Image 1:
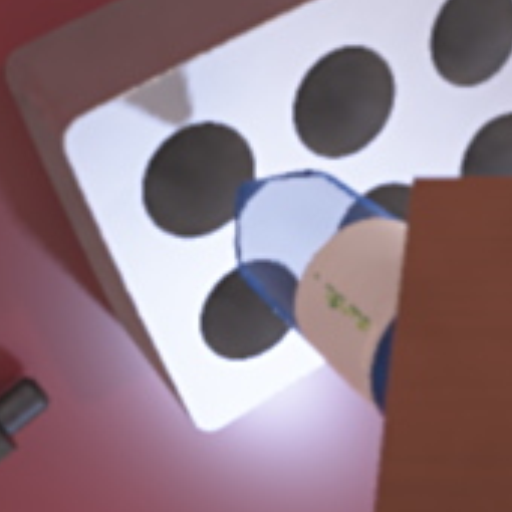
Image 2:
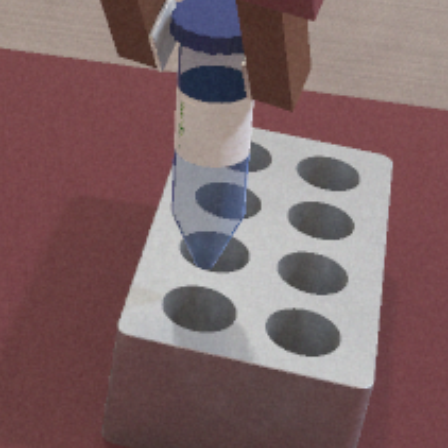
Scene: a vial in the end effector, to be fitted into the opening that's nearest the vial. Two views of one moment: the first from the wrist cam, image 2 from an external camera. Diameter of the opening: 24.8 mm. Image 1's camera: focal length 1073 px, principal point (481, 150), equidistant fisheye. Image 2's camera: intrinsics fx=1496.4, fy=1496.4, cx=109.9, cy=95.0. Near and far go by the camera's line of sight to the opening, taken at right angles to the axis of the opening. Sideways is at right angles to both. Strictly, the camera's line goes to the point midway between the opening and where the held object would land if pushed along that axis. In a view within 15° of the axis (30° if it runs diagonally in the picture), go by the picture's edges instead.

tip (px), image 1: (250, 194)
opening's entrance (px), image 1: (199, 181)
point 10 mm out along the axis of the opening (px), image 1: (221, 201)
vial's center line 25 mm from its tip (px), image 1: (308, 244)
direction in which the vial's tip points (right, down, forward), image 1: [-0.56, -0.29, 0.77]
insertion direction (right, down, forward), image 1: [-0.61, -0.35, 0.71]
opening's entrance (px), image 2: (199, 308)
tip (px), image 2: (204, 264)
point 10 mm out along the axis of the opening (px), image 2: (204, 283)
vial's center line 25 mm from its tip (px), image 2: (208, 200)
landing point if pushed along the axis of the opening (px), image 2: (198, 300)
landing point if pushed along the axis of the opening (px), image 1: (217, 165)
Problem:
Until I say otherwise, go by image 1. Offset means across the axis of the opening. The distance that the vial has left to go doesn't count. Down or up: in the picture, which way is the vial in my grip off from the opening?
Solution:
up
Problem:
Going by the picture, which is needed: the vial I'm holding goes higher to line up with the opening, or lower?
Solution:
lower
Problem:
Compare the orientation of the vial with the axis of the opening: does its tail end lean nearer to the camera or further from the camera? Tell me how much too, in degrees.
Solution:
6° nearer
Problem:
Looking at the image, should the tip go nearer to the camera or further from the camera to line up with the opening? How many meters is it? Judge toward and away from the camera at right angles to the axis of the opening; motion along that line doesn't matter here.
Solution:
0.0006 m nearer
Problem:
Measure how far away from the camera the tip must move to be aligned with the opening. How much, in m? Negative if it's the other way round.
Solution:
-0.0006
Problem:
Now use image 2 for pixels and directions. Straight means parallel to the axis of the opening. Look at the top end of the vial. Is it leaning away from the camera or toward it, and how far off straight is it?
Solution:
Toward the camera, 2 degrees
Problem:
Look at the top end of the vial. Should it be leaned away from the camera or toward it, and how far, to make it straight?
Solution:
Away from the camera, 2 degrees
